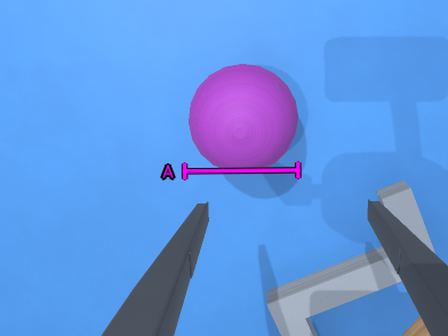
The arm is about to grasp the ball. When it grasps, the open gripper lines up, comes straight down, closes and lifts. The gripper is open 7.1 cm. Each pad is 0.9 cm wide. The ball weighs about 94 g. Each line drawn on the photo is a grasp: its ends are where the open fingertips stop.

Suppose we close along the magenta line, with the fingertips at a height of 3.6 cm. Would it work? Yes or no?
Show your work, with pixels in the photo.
Open fingertips: [184, 171] and [298, 170]
Way in: clear.
The fingers overlap it by 1.5 cm from their tips.
They only catch its edge, so the first finger pushes it aside.
Answer: No
